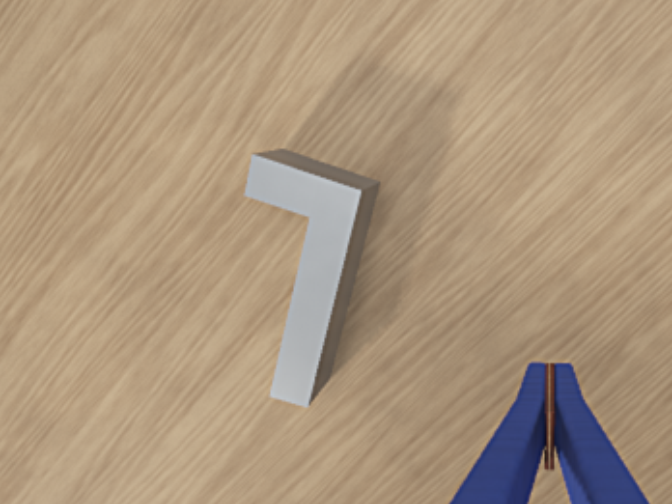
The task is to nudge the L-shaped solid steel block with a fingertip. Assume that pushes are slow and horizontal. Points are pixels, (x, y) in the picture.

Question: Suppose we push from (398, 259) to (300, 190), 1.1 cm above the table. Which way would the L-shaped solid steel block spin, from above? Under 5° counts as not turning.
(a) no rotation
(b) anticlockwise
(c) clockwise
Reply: b
